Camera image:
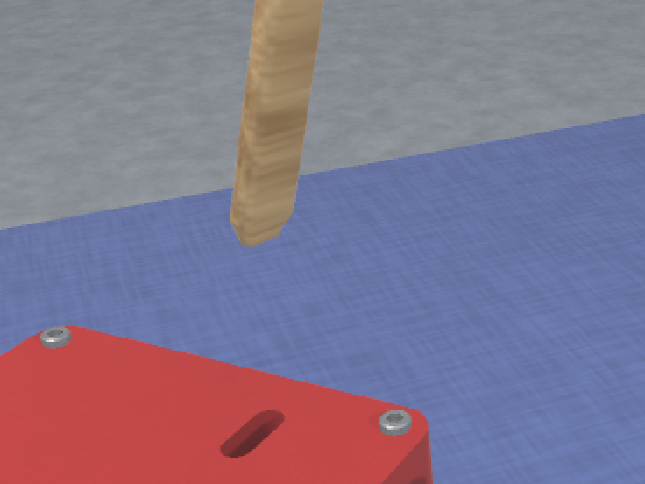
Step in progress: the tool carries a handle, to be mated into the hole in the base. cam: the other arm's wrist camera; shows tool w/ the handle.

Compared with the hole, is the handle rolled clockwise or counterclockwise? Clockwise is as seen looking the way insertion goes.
clockwise
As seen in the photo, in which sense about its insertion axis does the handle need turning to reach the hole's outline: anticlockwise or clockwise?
anticlockwise
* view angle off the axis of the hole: 56°
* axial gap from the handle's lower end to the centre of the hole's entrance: 30.3 mm
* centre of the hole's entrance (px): (252, 433)
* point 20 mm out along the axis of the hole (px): (234, 323)
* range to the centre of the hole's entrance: 19.9 cm
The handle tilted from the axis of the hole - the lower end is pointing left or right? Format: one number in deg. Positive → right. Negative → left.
-14
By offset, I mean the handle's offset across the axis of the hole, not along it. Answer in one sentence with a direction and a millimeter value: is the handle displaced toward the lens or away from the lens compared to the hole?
It is displaced 6.4 mm away from the lens.
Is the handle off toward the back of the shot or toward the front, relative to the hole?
Toward the back
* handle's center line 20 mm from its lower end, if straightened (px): (240, 111)
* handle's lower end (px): (259, 238)
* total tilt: 14°
